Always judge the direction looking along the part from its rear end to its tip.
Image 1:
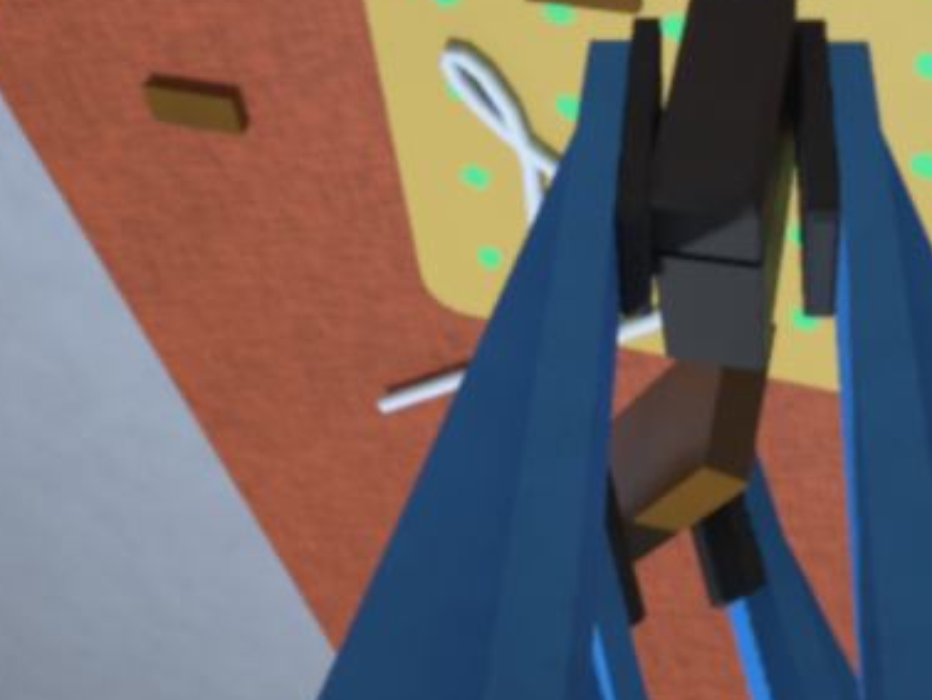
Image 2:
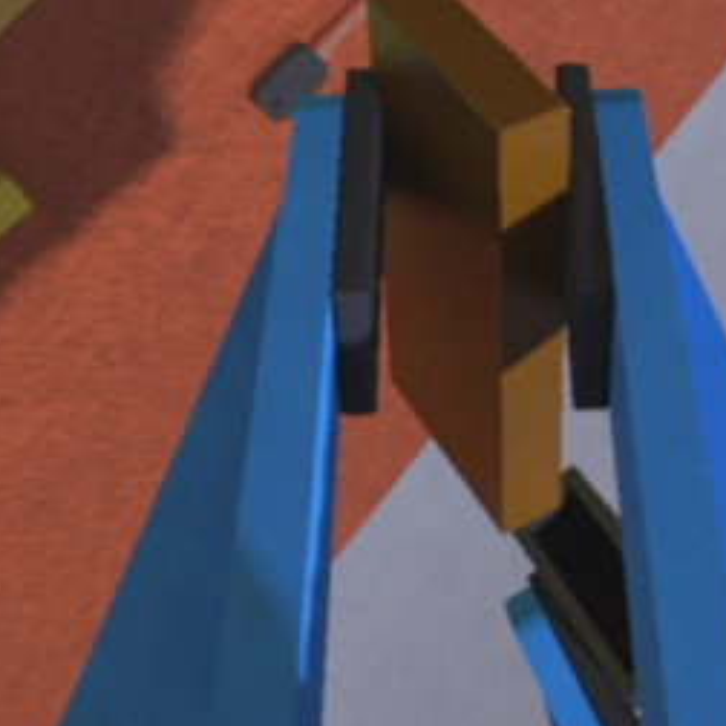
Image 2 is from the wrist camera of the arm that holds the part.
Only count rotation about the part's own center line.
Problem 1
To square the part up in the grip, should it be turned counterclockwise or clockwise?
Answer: Clockwise

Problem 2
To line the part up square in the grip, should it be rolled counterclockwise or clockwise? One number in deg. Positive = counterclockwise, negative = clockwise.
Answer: -30
